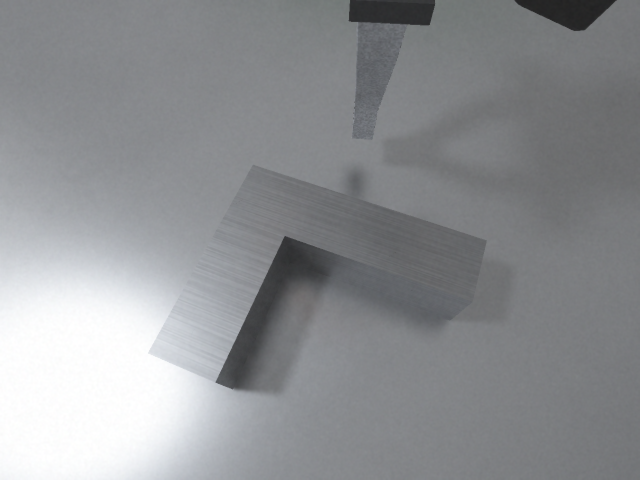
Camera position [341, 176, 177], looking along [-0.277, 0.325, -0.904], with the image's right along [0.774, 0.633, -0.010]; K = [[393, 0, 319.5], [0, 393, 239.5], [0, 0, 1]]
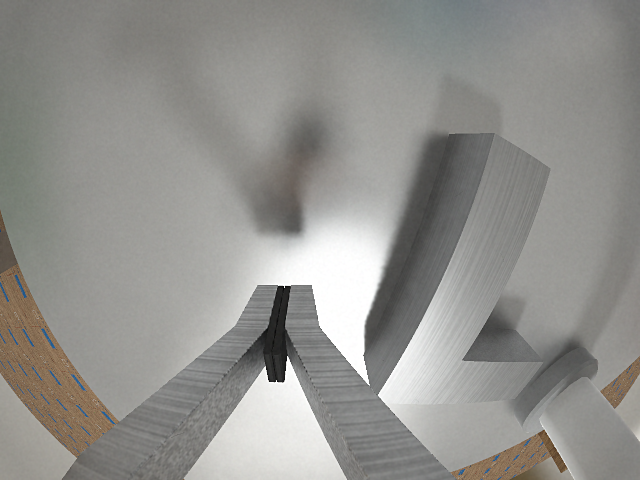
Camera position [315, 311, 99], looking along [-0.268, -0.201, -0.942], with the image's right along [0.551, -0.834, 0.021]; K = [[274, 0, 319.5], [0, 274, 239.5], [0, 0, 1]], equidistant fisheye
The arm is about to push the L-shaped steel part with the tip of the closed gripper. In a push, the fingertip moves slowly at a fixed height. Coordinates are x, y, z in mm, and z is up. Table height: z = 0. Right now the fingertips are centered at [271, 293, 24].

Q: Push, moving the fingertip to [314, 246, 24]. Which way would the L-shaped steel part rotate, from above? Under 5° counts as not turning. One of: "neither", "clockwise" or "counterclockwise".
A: clockwise

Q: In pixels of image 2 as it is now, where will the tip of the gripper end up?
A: [472, 267]

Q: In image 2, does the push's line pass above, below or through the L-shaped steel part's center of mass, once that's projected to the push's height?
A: Above it
